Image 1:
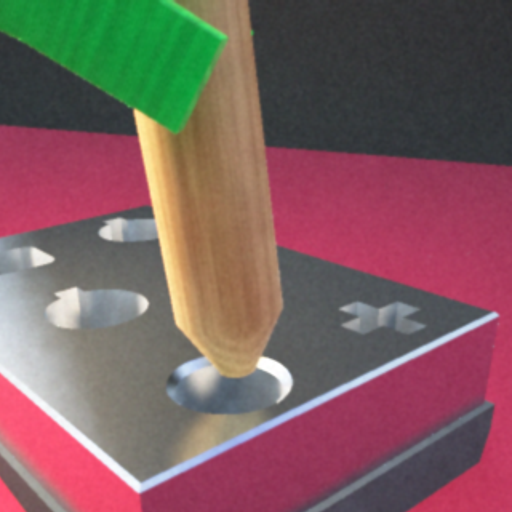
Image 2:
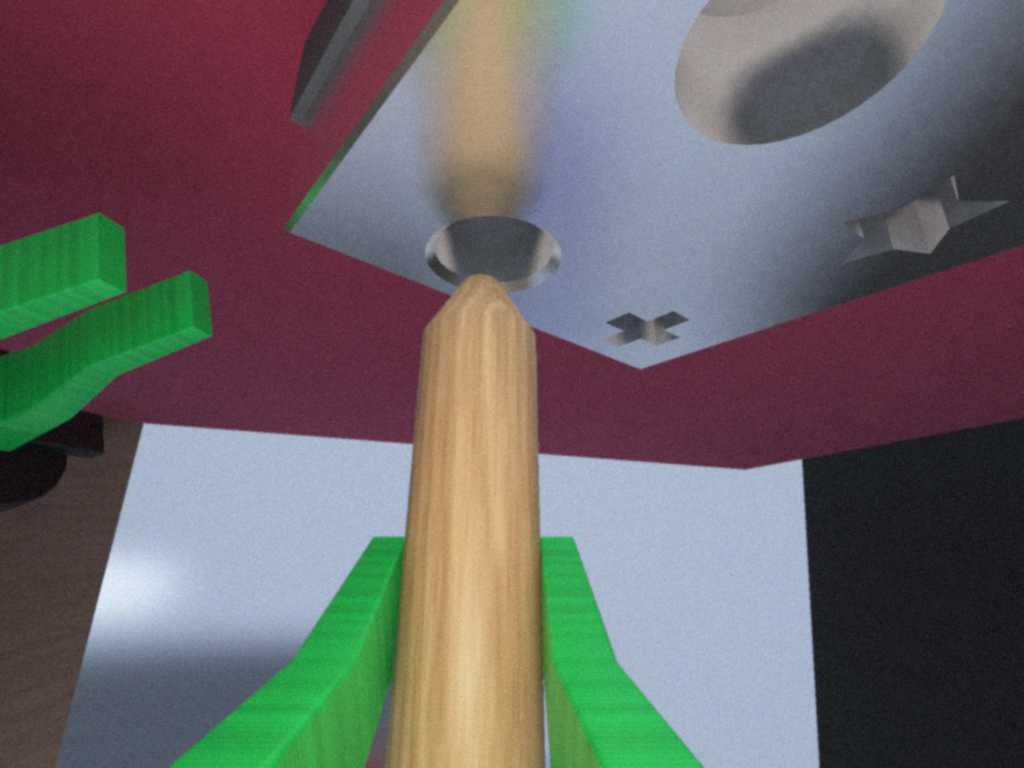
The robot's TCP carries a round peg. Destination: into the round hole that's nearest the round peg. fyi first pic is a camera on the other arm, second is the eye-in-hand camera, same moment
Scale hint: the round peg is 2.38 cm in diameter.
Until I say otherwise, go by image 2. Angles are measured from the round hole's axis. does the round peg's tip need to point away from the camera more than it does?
no
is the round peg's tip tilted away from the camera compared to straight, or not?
yes
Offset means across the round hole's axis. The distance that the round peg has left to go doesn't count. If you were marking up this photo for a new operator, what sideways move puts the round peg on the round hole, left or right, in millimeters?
Right, 3 mm
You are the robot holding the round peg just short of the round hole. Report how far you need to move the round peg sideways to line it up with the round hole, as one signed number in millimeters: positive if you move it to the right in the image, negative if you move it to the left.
+3 mm
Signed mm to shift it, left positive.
-3 mm
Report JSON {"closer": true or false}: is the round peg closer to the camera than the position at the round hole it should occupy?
{"closer": false}
